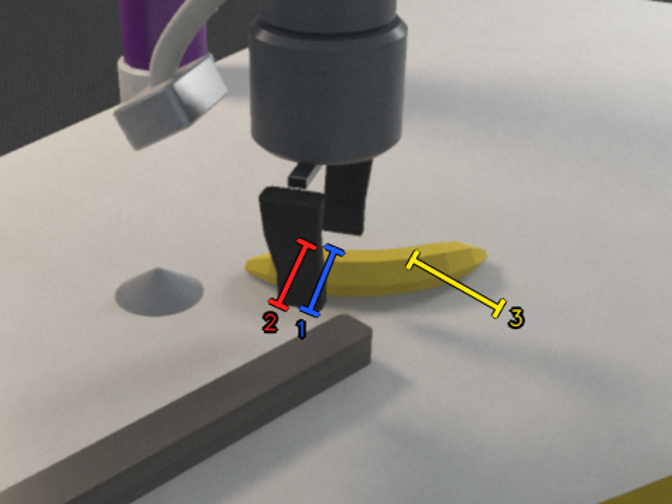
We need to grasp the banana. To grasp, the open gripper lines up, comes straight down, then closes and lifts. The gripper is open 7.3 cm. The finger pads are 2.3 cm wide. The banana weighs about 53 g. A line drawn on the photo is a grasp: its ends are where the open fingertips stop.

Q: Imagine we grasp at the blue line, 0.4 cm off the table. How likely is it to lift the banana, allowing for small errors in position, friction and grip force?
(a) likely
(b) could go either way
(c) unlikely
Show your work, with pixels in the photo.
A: Open fingertips: (309, 311) and (334, 250)
Way in: clear.
The fingers overlap it by 1.9 cm from their tips.
Width at the pads: 2.7 cm
Once gripped, the pads press on it head-on.
Weight: about 53 g
Center of mass: (372, 268), 3.1 cm horizontally from the middle of where it's gripped
The pads can hold that.
Answer: a
